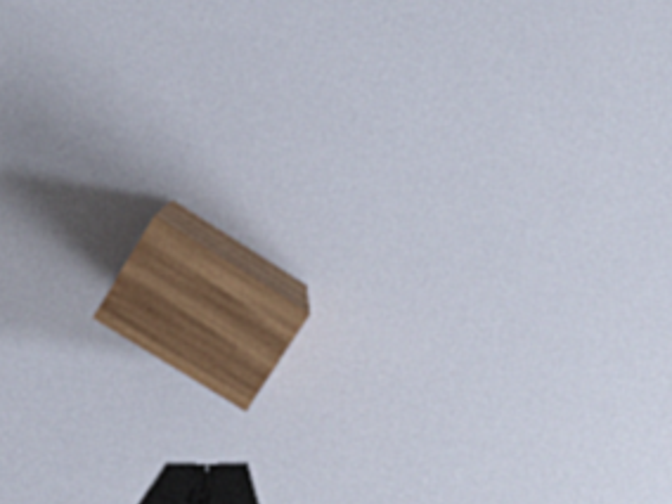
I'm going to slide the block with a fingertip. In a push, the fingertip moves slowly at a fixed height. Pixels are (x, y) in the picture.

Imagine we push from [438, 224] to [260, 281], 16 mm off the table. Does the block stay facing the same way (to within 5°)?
No
